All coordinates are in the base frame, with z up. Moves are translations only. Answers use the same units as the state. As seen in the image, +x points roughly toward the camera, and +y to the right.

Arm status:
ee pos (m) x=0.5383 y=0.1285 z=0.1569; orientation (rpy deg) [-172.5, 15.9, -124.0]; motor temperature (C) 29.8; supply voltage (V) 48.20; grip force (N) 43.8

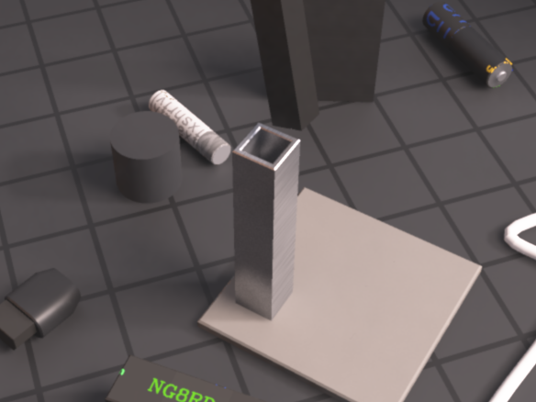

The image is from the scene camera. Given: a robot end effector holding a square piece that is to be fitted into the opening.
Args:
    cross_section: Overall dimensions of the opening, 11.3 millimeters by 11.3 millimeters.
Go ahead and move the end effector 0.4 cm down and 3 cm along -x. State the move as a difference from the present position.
x=-0.0300 y=0.0000 z=-0.0040
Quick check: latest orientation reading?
[-172.5, 15.9, -124.0]
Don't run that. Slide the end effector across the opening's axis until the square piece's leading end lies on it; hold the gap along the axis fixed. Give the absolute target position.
x=0.5408 y=0.1193 z=0.1569
